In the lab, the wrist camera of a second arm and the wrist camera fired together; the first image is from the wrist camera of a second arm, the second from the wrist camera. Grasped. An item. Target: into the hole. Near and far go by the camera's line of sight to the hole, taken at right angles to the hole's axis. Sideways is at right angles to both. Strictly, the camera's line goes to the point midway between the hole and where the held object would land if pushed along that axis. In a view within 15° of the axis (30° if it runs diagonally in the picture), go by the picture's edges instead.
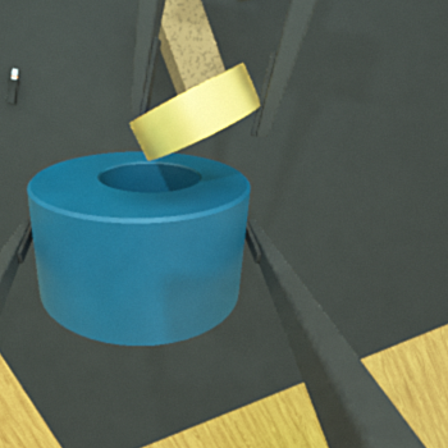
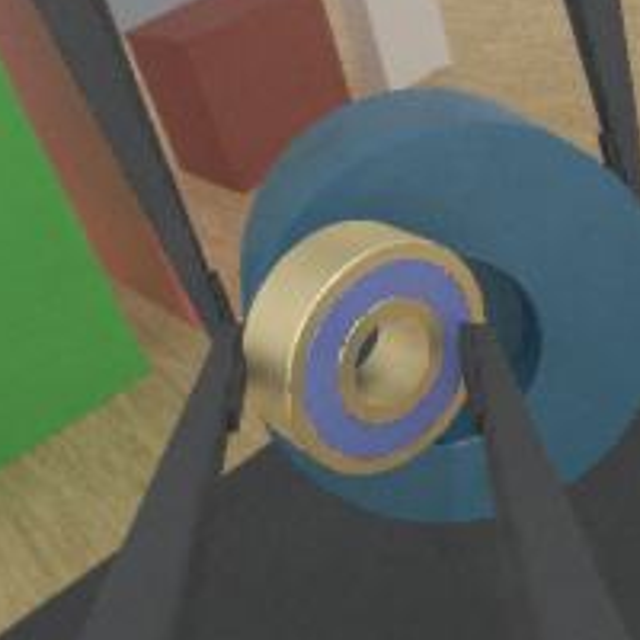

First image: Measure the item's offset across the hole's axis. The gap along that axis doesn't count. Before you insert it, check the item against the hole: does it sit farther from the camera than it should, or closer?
Closer

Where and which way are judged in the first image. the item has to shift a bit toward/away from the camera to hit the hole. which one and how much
away, 19.9 mm

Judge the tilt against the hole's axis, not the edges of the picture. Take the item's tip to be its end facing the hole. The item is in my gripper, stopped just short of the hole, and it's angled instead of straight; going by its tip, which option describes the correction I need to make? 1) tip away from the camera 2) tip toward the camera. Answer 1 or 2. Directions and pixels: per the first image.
1

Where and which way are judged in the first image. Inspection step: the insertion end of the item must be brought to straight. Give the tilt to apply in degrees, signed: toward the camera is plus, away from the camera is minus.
-7.7°

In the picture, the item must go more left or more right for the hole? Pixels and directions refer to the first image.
More left

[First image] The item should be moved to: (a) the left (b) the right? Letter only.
a

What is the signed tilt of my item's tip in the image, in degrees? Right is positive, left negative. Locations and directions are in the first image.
27.3°

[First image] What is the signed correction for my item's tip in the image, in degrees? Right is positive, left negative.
-27.3°
